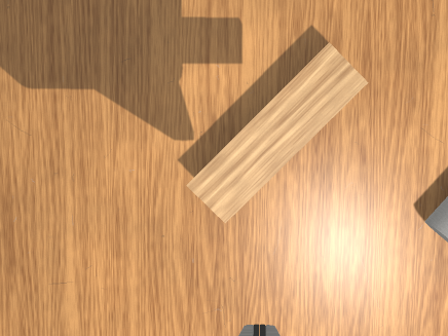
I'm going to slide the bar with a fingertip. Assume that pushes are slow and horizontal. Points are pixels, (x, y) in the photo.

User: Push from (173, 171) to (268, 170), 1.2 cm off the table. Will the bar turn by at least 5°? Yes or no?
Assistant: Yes
